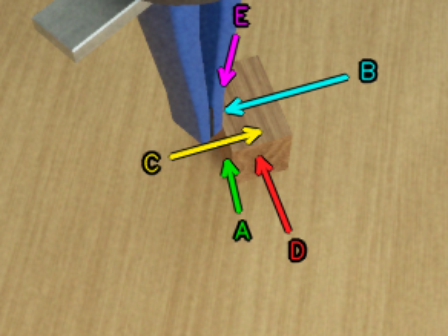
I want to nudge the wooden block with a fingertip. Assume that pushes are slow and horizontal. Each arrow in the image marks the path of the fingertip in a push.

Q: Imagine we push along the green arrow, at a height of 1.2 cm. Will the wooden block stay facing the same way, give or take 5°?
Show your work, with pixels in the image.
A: The push goes from (238, 210) to (227, 161).
In the image, it goes mostly up.
The center of mass is at (245, 120). Projected to the push's height, it's at (244, 126).
The push's line passes left of the center of mass.
Pushing up, left of the center of mass, turns it clockwise.
Answer: No.
